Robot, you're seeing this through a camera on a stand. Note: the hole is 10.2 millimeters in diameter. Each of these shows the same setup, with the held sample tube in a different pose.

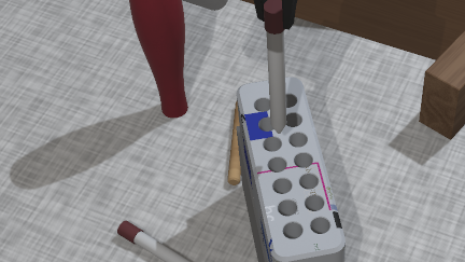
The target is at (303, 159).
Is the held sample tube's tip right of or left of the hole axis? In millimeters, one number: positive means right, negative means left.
-12.4
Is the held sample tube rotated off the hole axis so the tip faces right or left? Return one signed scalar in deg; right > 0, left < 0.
-0.5
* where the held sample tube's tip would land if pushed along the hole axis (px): (280, 153)
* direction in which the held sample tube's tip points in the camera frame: [-0.03, 0.64, 0.77]

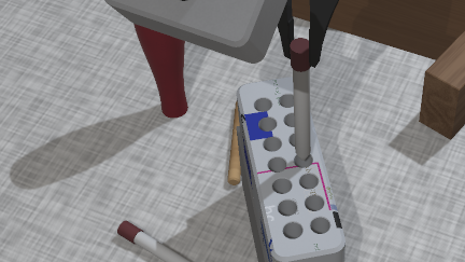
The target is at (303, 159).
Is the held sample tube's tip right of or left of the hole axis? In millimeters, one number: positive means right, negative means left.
0.0
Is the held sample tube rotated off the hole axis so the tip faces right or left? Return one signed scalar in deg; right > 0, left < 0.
0.0
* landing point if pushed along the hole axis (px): (303, 159)
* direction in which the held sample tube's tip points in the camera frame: [-0.02, 0.60, 0.80]

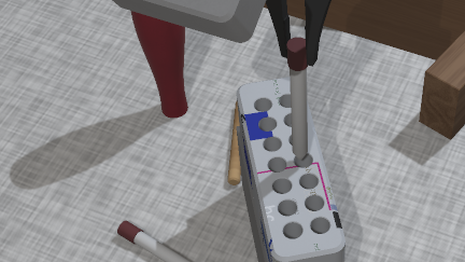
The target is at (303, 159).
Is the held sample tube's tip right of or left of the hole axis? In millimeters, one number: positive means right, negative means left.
-1.6
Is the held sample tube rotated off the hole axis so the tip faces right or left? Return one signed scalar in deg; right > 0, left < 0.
-0.1
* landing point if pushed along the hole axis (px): (300, 159)
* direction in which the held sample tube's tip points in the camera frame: [-0.02, 0.61, 0.80]

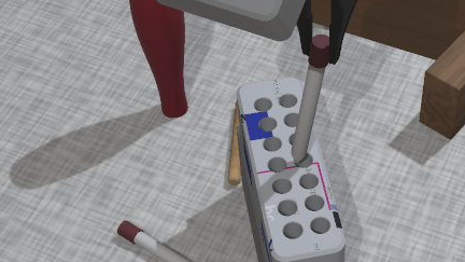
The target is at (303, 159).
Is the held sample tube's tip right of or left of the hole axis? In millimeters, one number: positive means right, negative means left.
-3.6
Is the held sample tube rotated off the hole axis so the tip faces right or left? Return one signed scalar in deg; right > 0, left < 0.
-9.1
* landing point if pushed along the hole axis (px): (296, 162)
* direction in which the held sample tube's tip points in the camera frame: [-0.17, 0.65, 0.74]

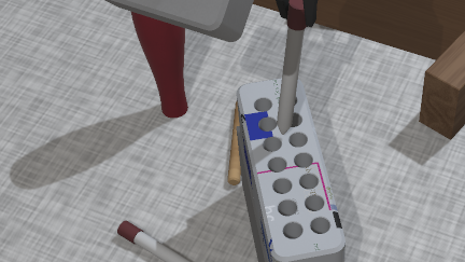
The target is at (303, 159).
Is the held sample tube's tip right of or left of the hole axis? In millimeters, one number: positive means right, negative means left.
-10.5
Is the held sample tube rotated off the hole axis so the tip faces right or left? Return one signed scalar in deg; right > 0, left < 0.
-7.0
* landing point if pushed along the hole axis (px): (283, 137)
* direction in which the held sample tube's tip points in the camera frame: [-0.13, 0.70, 0.70]
